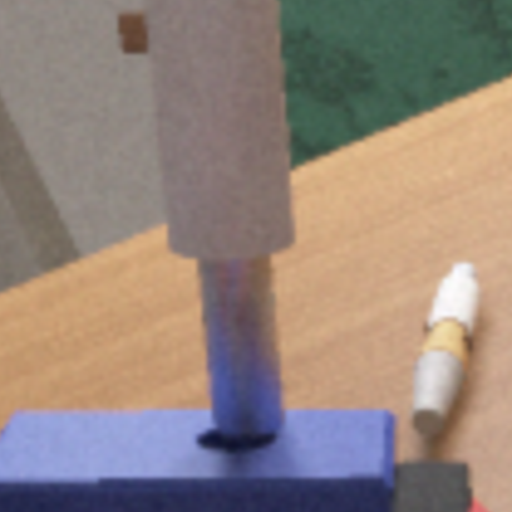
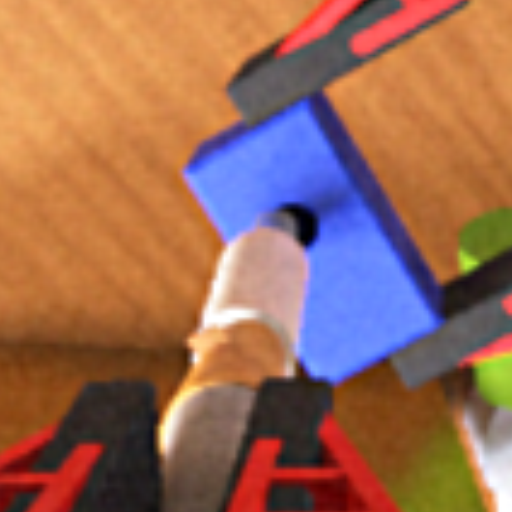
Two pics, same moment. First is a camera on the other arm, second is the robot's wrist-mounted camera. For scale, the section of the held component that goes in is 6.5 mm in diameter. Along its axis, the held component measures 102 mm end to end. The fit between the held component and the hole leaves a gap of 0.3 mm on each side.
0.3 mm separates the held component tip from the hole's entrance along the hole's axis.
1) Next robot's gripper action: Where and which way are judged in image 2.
Tilt the held component's tail end 2° up in the image, pivoting on its tip. Move the held component 2.6 mm right. Then guide it straight in.

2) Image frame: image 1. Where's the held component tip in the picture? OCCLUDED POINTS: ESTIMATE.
(249,426)

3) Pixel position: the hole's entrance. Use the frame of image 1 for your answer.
(236,438)

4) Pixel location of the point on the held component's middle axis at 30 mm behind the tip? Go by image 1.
(218,91)

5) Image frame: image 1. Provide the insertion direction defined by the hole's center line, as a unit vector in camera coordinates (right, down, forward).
[0.00, 0.93, 0.38]

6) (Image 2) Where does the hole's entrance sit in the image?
(293,228)

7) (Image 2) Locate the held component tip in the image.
(273,232)

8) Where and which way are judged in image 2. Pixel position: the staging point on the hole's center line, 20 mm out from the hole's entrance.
(282,267)

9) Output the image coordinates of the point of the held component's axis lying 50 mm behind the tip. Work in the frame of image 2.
(244,360)

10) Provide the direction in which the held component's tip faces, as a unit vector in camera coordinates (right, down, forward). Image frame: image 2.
[-0.04, -0.37, 0.93]

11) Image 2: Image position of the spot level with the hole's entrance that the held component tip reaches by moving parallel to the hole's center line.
(273,231)

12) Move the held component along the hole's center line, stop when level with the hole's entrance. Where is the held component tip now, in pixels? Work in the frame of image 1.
(249,429)
